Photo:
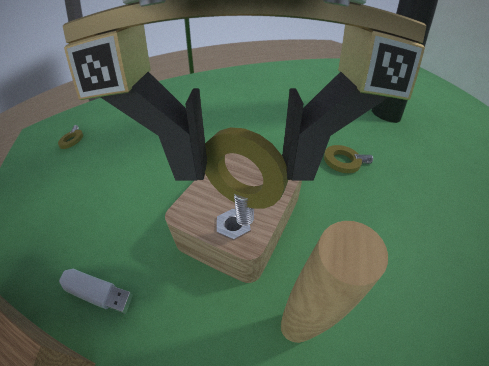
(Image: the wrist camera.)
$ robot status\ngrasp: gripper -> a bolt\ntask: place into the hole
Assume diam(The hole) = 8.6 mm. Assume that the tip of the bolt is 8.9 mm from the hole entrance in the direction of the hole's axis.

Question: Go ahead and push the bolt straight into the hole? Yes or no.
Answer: No. Move the bolt 5.4 mm left and 4.9 mm away from the camera. Then push it straight in.

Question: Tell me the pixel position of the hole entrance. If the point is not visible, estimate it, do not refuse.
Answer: (233,223)

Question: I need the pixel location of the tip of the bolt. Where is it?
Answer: (244,219)

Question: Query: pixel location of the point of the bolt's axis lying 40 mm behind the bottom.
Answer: (241,142)

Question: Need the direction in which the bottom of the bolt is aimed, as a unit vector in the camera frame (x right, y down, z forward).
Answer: [0.03, 0.73, 0.68]

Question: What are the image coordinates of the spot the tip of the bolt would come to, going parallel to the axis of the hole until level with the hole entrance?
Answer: (245,230)

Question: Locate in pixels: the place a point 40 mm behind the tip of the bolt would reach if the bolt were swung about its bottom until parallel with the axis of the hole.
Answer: (243,142)
